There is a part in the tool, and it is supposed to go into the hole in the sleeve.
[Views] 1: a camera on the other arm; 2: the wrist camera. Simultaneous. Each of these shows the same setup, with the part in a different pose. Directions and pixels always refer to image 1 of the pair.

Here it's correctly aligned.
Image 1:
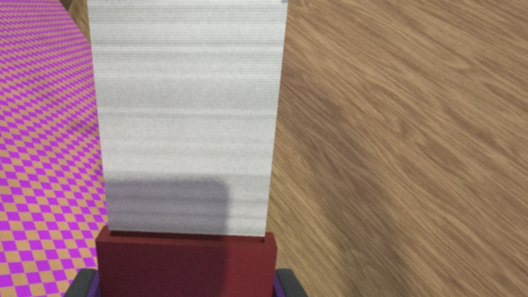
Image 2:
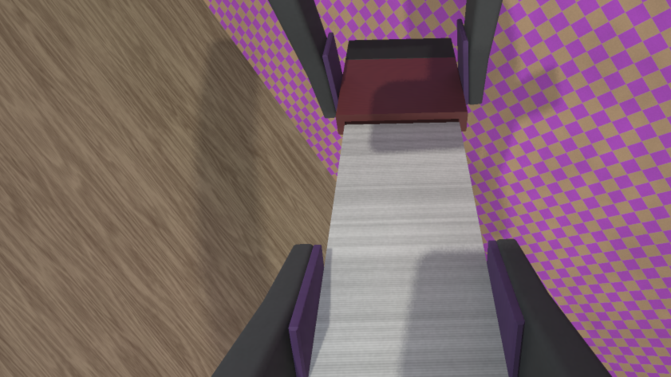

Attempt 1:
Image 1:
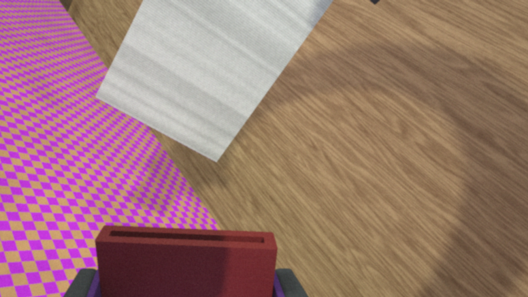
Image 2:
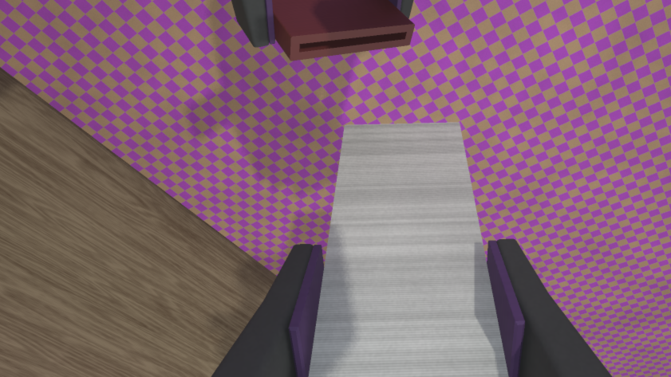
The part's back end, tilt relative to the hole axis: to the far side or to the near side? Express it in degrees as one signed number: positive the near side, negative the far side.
7.3
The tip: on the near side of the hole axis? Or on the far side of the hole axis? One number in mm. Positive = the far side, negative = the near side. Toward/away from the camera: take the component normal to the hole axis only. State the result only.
21.5
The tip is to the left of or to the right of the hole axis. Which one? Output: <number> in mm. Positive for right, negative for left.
-6.5
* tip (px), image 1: (159, 130)
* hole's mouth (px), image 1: (185, 236)
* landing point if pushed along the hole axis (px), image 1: (161, 201)
